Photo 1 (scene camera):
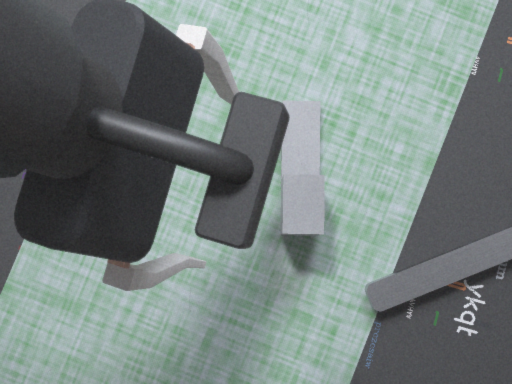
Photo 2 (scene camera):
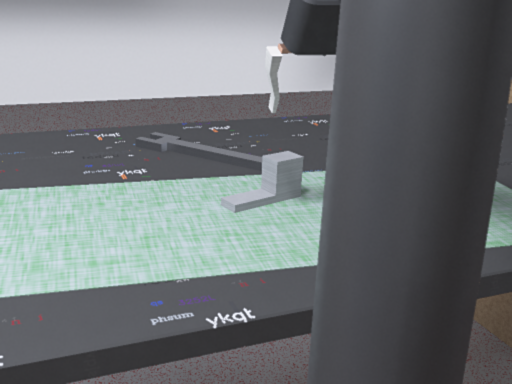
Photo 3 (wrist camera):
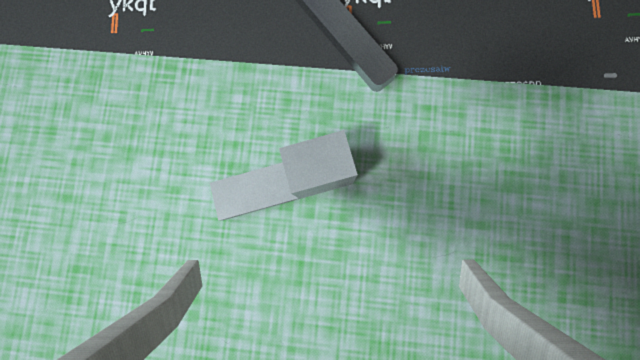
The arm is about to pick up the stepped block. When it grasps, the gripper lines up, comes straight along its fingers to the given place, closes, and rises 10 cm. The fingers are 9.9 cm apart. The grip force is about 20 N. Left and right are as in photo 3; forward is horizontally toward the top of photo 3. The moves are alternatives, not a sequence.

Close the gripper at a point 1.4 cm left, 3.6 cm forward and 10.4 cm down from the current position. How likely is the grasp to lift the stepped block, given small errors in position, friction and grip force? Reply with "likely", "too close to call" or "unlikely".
unlikely

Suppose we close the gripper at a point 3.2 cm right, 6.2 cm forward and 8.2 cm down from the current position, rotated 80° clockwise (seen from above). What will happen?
The fingers miss it, and close on air.

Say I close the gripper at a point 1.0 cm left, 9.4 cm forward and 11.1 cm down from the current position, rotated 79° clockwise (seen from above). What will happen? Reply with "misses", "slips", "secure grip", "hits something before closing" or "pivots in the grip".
hits something before closing

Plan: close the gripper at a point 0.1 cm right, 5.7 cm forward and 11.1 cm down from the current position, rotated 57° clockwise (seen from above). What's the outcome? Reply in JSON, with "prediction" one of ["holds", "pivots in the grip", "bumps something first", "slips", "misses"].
{"prediction": "holds"}

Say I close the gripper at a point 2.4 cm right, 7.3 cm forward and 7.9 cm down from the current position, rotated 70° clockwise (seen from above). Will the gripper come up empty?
Yes

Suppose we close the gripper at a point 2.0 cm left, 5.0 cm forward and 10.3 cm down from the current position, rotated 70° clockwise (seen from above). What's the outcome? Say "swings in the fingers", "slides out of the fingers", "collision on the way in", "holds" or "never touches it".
holds

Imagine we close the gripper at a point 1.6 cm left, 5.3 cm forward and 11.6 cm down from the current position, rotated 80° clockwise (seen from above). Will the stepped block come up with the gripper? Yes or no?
Yes

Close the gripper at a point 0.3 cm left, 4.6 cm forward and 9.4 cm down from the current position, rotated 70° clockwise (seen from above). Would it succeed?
Yes.

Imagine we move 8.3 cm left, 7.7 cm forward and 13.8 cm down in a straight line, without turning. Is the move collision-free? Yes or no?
No

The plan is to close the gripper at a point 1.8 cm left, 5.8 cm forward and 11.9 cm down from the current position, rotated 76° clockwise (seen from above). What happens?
It's held firmly, and lifts cleanly.

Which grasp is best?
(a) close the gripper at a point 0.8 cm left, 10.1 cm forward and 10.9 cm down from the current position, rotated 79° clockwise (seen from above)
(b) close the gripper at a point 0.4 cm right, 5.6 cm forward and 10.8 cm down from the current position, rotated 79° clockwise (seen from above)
(b)

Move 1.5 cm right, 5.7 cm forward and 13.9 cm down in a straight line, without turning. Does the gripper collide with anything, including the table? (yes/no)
yes
